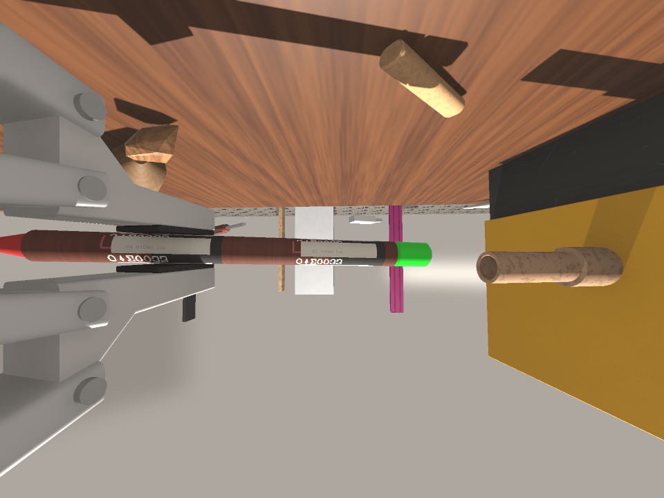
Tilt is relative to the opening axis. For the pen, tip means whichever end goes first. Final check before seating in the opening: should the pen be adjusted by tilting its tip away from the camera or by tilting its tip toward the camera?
It should be adjusted by tilting its tip 2° toward the camera.
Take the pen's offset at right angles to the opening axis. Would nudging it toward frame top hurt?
Yes
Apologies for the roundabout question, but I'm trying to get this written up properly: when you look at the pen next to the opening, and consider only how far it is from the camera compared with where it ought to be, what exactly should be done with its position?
Move it farther from the camera
